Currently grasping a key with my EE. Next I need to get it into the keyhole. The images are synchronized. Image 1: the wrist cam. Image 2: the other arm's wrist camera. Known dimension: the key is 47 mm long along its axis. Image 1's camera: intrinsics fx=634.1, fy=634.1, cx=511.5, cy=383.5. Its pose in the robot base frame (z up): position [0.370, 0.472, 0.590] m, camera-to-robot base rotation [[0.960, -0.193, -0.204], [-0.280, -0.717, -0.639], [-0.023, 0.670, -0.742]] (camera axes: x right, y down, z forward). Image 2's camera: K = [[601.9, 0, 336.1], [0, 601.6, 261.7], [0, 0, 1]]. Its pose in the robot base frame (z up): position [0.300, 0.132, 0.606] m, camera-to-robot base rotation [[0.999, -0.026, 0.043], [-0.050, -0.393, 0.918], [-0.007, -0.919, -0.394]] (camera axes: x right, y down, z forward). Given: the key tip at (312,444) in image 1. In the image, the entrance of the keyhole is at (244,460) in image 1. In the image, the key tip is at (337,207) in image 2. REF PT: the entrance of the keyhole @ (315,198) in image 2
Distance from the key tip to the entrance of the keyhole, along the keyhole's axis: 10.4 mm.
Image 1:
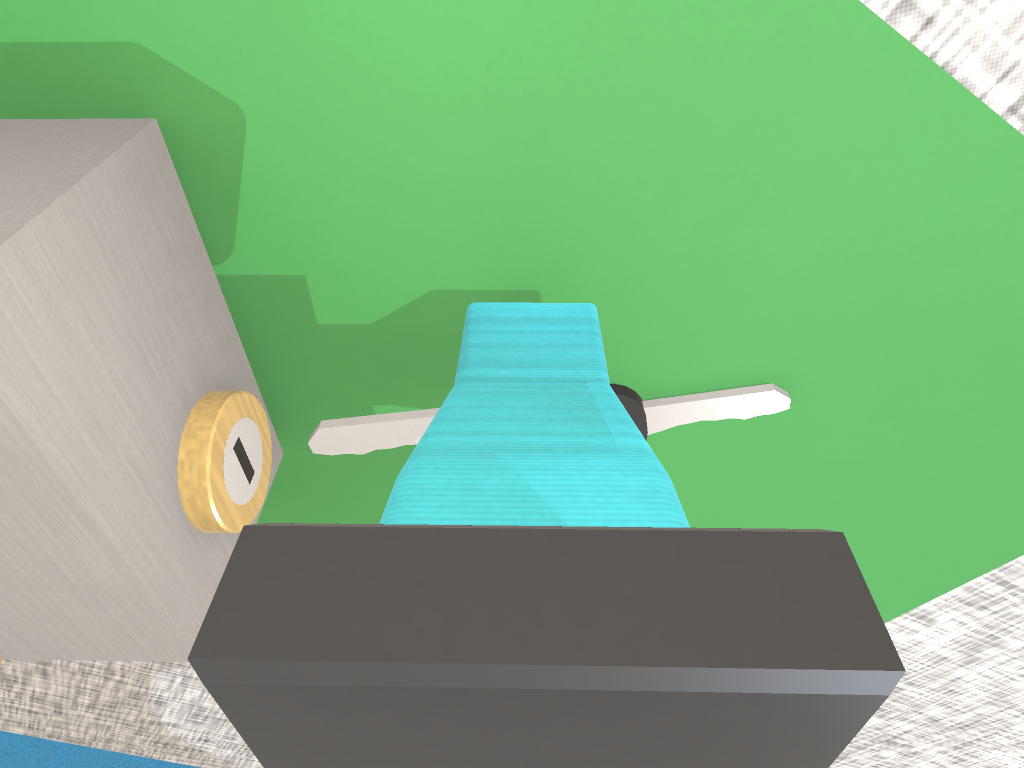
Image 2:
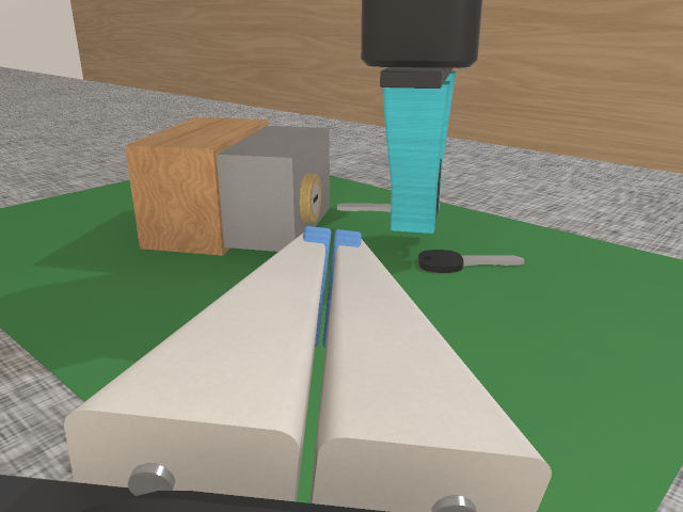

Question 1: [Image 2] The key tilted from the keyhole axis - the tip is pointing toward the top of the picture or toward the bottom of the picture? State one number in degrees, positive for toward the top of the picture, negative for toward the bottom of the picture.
-2

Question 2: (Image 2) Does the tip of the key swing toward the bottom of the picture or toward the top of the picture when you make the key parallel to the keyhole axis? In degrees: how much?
2° up

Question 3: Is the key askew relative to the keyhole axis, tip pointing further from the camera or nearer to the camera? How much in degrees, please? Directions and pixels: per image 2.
8° nearer

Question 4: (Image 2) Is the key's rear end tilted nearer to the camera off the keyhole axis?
No

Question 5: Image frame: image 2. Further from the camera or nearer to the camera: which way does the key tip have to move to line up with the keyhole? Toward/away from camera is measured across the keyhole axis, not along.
Nearer

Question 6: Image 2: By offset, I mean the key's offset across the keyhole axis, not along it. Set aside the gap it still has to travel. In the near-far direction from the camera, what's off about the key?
It's too far from the camera.
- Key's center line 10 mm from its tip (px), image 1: (368,438)
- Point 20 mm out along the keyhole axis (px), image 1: (363,462)
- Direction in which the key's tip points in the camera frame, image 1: [-0.99, 0.11, 0.12]
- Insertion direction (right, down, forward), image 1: [-1.00, -0.01, 0.03]
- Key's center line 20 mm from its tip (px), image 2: (379,208)
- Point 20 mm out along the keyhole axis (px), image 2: (356,201)
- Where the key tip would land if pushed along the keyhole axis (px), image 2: (315,205)
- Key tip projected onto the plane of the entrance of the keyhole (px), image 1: (251,443)
